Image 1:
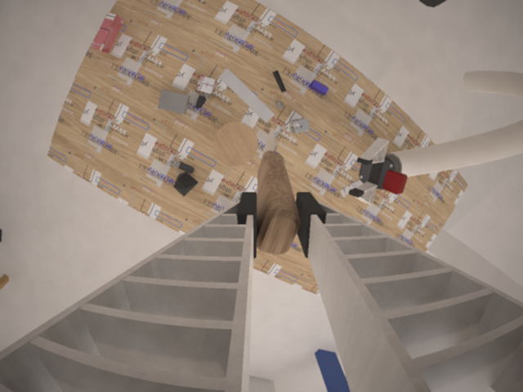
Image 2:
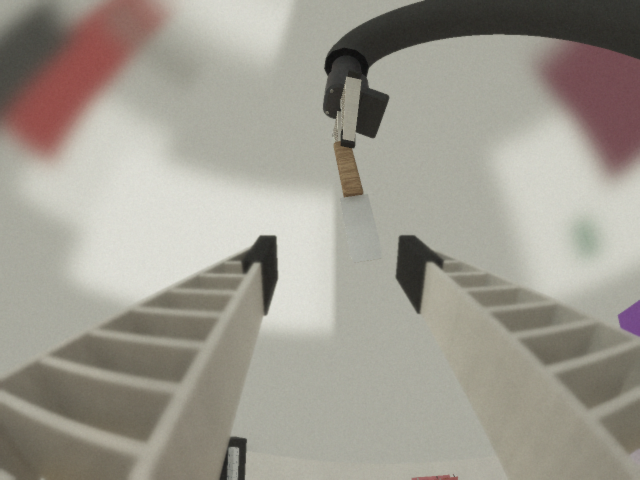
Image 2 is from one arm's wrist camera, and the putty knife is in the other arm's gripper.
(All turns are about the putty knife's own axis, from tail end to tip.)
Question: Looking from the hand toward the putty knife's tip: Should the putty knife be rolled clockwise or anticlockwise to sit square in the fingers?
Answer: anticlockwise
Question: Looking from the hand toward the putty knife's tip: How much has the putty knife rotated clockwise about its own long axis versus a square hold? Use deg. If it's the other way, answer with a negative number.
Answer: 17
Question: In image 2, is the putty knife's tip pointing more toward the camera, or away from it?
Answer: toward
